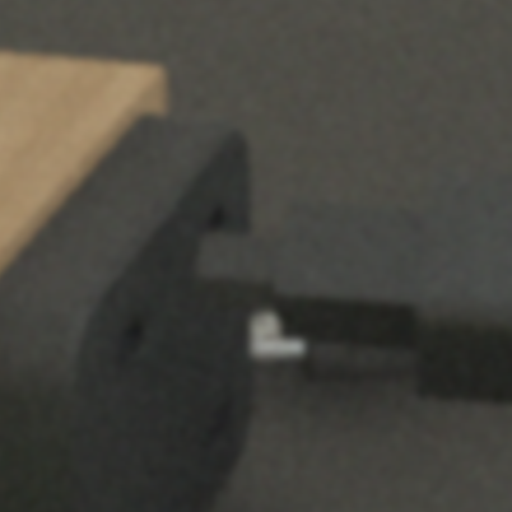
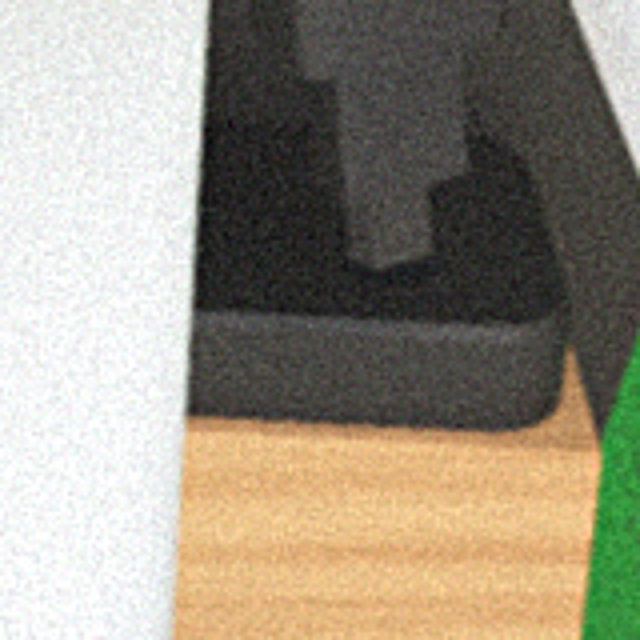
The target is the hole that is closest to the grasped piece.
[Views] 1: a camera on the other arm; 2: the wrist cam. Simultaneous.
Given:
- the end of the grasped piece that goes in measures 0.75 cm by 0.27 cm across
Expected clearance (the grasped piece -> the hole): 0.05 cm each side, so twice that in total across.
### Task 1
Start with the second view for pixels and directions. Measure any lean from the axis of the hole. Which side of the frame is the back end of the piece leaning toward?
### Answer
Left
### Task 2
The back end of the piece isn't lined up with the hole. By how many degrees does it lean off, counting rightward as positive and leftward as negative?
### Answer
-8°
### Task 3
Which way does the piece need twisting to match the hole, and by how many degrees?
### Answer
Clockwise, 24°
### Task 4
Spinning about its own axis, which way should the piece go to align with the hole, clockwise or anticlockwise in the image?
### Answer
It should go clockwise.
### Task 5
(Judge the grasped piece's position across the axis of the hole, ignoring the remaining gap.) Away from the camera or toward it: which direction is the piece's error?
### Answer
Toward the camera.
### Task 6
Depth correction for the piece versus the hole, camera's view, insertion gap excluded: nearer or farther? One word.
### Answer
farther
